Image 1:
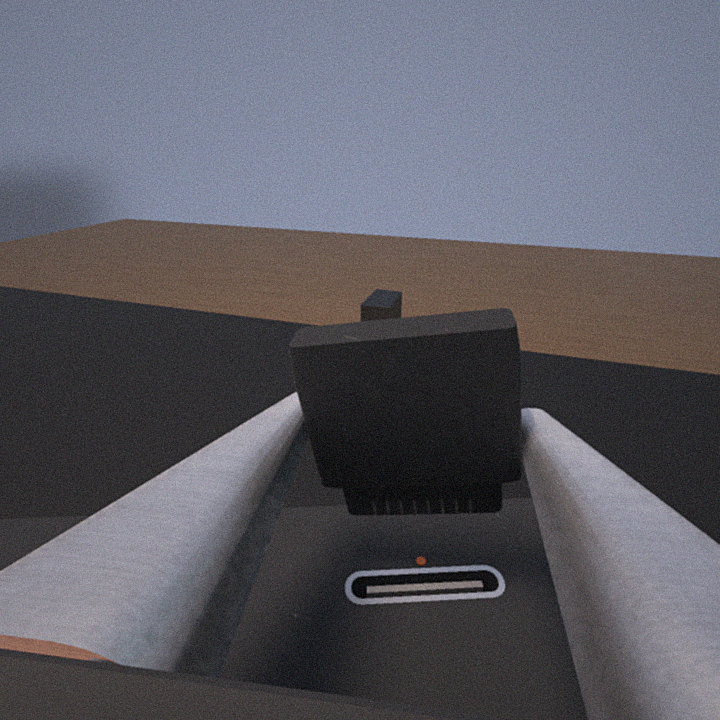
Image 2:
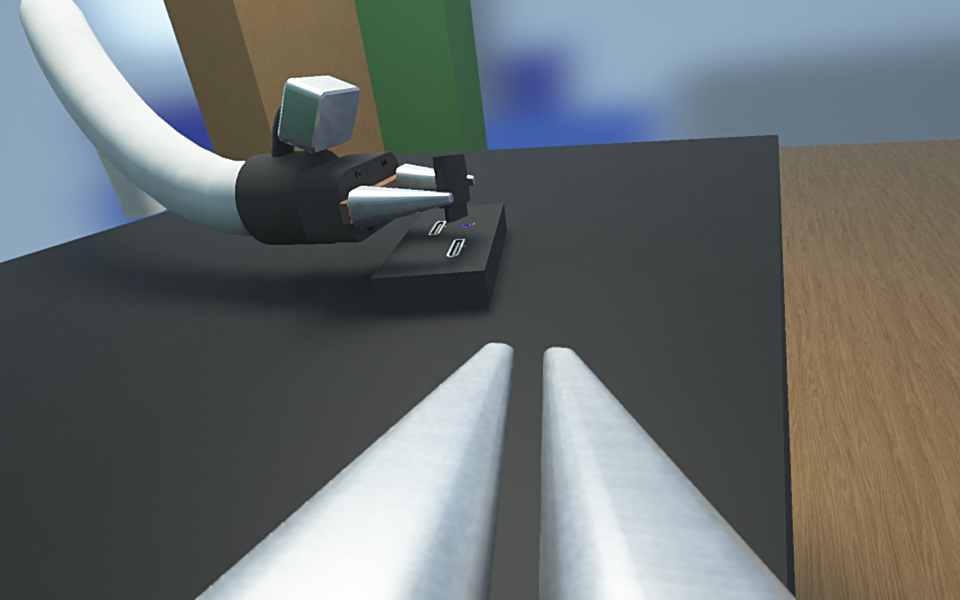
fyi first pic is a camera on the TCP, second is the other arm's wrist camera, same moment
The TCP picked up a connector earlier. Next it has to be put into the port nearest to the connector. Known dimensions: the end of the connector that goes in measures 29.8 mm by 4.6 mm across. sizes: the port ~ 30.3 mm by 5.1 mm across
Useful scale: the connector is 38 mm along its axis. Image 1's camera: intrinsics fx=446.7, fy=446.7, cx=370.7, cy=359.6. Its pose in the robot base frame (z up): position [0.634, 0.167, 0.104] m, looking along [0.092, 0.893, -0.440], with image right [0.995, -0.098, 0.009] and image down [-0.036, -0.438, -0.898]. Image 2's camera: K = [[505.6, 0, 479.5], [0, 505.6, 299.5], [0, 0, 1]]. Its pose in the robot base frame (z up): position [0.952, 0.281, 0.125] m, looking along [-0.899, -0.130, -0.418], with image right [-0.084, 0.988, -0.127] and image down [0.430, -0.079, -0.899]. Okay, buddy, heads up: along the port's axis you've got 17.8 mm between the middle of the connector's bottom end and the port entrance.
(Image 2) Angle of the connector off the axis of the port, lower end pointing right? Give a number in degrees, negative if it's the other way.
-1

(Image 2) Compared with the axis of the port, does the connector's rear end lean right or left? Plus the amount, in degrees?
right, 1°

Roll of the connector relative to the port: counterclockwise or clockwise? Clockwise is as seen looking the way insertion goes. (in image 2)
clockwise

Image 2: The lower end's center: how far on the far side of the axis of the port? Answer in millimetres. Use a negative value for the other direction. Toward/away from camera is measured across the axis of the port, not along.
0.2

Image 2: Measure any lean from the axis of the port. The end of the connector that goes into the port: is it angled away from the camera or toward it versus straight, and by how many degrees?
Toward the camera, 9°
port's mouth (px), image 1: (425, 584)
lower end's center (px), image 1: (423, 506)
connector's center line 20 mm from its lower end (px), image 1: (411, 422)
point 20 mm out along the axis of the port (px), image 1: (432, 510)
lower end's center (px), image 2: (457, 219)
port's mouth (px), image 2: (456, 247)
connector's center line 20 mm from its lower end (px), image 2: (453, 186)
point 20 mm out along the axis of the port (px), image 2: (451, 216)
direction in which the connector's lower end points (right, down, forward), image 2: [0.12, 0.96, 0.27]
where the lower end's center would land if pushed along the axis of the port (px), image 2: (461, 246)
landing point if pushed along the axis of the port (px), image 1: (418, 569)

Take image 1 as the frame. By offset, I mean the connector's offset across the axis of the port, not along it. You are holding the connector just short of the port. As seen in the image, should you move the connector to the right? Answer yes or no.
Yes

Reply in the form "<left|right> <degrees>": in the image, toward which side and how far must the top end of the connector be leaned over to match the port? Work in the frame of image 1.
right 9

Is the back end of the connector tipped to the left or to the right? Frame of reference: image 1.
left

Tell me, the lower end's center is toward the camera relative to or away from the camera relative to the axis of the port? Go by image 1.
away

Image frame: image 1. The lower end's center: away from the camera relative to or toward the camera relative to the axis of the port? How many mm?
away, 3.2 mm
